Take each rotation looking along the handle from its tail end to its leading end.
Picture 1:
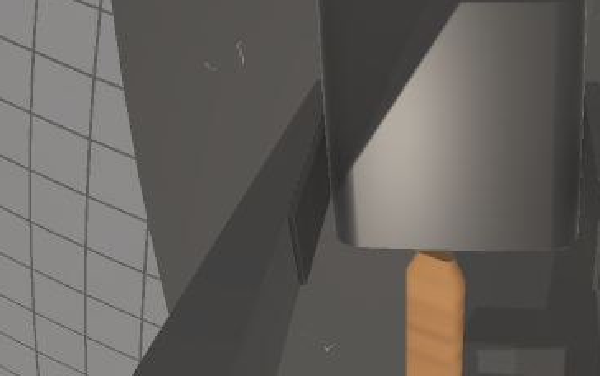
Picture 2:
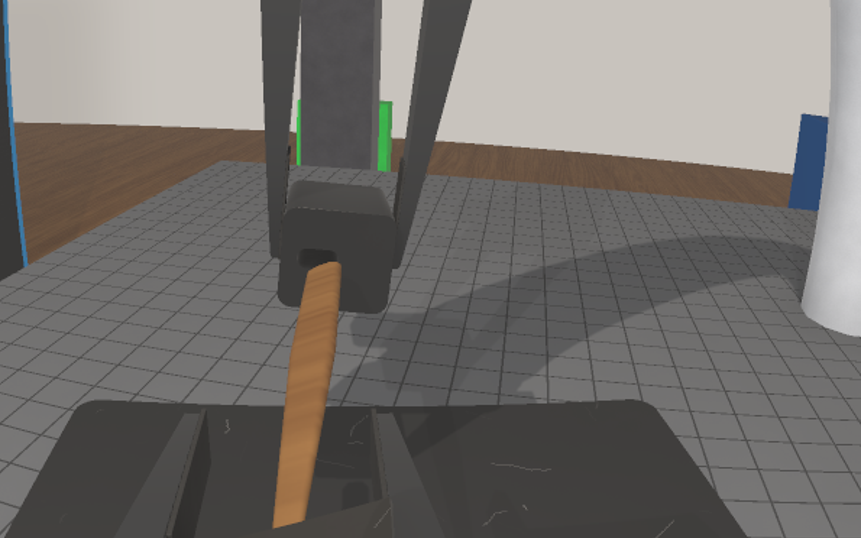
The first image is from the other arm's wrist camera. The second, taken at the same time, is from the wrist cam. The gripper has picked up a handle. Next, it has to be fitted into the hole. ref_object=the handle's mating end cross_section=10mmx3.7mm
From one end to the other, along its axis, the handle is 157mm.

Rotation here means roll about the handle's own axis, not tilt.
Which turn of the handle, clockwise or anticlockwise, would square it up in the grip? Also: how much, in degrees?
clockwise, 20 degrees

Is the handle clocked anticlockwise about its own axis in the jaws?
yes

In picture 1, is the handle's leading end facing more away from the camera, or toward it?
toward
